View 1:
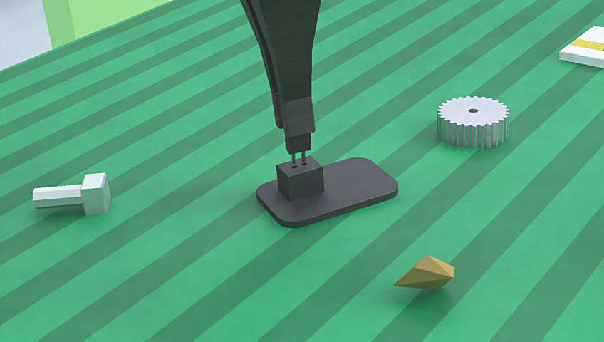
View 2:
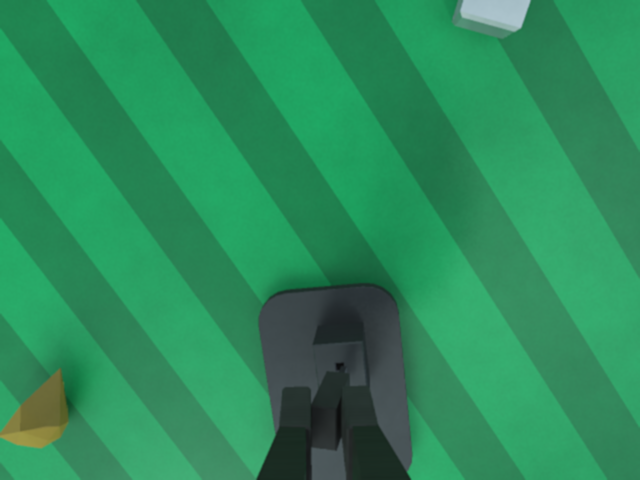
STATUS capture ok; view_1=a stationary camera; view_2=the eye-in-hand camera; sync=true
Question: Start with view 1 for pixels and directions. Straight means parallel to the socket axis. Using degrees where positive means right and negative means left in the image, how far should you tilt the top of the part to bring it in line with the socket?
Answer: -3°

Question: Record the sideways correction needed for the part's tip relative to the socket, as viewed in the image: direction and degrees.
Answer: Right, 3°

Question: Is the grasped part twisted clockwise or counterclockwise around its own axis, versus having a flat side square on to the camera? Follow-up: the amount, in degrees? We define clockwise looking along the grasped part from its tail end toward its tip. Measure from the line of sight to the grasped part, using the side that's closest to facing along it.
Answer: Hard to tell from this view: probably between 1° counterclockwise and 36° counterclockwise. A closer look or another angle would help.

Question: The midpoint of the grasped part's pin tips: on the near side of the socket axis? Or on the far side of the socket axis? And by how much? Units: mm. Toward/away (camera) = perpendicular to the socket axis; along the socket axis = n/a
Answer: Far side, 0.8 mm

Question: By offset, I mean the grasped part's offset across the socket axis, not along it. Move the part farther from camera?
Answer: No

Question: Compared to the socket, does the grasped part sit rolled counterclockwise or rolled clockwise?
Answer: Clockwise

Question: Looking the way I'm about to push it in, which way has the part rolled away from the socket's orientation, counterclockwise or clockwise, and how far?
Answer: Clockwise, 7°.

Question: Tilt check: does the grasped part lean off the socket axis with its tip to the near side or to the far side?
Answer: Far side
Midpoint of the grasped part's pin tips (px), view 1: (298, 162)
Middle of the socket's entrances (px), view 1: (299, 165)
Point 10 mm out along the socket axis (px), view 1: (297, 147)
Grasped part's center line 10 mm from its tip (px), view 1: (298, 145)
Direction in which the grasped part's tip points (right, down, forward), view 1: [0.00, 0.81, 0.59]
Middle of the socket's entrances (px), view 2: (341, 375)
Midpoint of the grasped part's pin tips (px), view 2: (344, 377)
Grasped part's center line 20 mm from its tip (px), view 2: (328, 417)
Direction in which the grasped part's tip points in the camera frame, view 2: [0.23, -0.24, 0.94]
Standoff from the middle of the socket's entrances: 1.3 mm
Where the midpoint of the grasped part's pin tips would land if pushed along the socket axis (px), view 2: (344, 375)
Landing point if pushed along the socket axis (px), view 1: (298, 164)

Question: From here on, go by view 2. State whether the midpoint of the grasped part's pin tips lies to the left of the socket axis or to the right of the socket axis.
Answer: Right

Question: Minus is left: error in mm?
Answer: 0.9 mm
